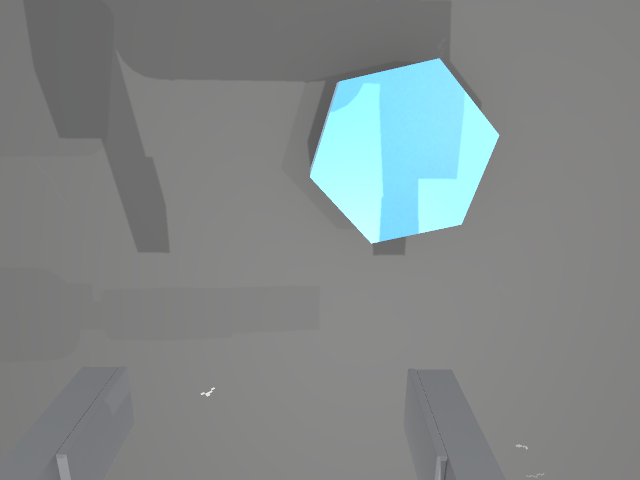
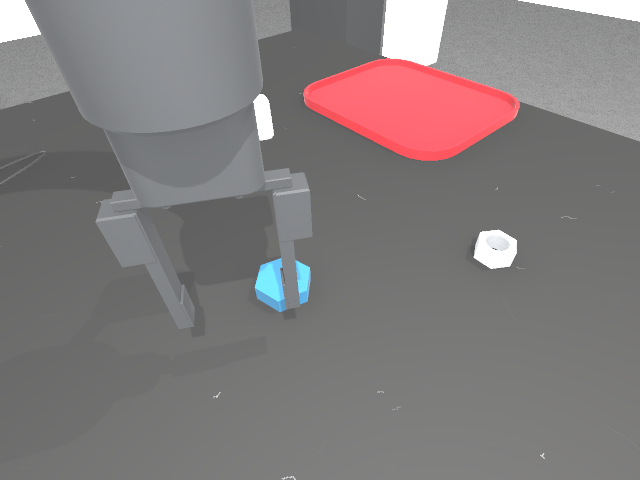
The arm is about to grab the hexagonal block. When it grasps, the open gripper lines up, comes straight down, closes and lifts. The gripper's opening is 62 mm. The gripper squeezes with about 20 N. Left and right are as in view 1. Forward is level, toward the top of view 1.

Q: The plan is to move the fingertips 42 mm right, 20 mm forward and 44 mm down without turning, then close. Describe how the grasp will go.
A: A finger catches its edge, and pushes it aside.
